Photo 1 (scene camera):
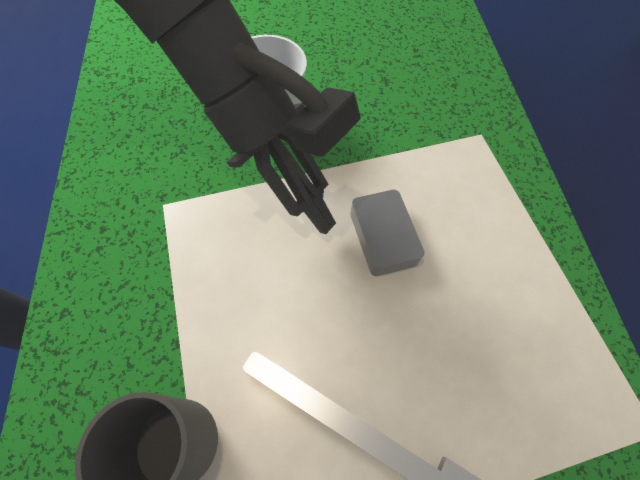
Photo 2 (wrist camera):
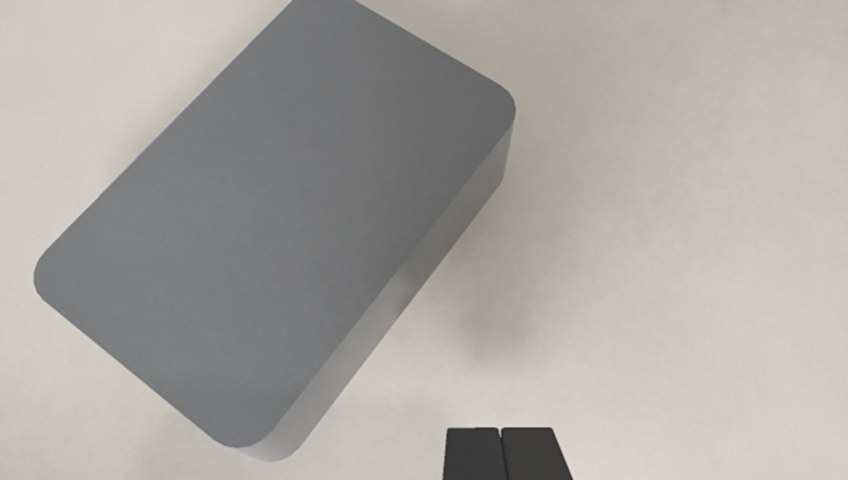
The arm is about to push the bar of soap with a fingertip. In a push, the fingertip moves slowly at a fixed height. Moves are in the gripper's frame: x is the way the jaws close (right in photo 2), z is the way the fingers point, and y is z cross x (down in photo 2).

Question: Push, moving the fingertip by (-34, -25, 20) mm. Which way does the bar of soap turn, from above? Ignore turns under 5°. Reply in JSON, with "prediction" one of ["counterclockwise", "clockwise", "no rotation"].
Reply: {"prediction": "clockwise"}

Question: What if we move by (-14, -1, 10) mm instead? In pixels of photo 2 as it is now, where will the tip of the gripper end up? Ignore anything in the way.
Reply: (413, 418)
